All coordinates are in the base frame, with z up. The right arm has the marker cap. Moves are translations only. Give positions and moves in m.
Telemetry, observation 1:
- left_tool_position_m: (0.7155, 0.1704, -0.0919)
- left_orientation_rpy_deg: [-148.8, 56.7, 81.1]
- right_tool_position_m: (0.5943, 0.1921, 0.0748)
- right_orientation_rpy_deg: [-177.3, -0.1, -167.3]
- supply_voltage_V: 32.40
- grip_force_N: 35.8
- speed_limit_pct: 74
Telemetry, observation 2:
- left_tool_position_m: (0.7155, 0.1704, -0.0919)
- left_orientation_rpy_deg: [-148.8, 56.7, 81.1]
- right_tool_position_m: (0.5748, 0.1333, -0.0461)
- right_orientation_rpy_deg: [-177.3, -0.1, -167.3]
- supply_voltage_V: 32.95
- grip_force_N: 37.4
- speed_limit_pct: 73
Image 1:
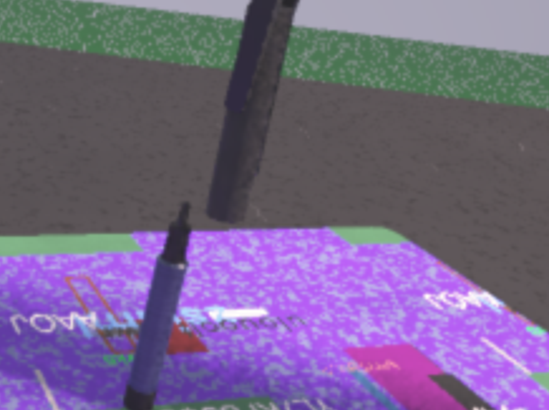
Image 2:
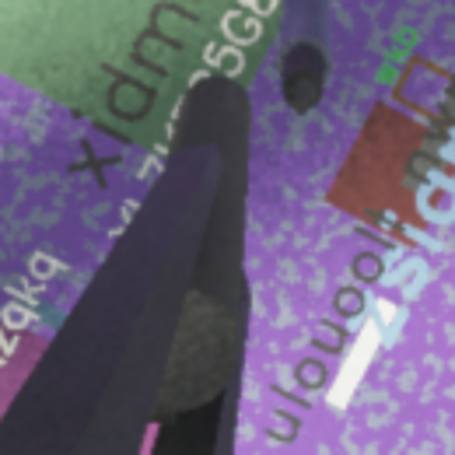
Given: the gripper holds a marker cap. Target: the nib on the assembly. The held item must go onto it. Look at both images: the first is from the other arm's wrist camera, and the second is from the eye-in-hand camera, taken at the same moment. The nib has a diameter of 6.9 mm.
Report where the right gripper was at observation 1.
(0.5943, 0.1921, 0.0748)
